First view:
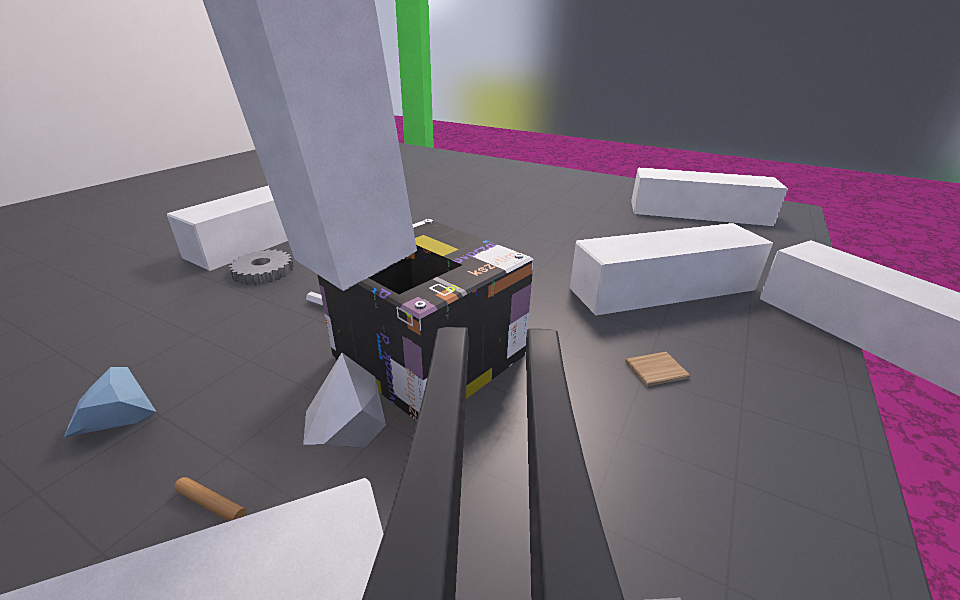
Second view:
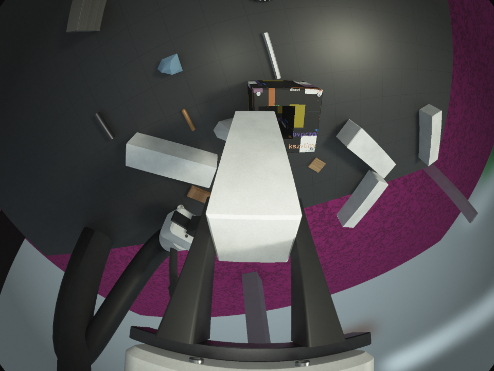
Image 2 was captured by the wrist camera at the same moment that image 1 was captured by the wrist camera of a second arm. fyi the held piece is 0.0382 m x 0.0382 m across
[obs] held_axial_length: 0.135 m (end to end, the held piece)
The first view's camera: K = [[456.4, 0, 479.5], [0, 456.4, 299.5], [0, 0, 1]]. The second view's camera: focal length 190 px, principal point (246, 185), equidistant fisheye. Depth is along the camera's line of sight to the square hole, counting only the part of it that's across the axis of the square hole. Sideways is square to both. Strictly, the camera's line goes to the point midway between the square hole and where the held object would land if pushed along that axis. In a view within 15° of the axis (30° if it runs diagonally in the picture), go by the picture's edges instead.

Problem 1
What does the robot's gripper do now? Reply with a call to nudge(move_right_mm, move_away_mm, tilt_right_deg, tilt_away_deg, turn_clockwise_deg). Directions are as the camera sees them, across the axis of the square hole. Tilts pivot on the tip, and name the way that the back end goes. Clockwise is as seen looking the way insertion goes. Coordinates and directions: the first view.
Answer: nudge(21.6, 14.4, 6, 4, -1)
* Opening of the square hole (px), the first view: (404, 265)
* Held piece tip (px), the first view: (356, 257)
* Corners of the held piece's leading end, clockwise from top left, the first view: (299, 261), (366, 230), (413, 253), (344, 290)
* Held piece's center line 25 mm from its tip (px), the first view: (342, 204)
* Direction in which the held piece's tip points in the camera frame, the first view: [0.07, 0.81, 0.59]
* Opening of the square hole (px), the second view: (276, 123)
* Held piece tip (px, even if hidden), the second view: (254, 128)
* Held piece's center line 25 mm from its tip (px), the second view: (254, 138)
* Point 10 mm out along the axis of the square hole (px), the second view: (278, 126)
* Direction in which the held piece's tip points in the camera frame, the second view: [0.04, -0.63, 0.77]
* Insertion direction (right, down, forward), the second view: [-0.09, -0.63, 0.77]
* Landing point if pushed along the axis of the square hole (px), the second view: (253, 123)
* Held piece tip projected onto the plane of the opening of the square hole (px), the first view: (359, 283)
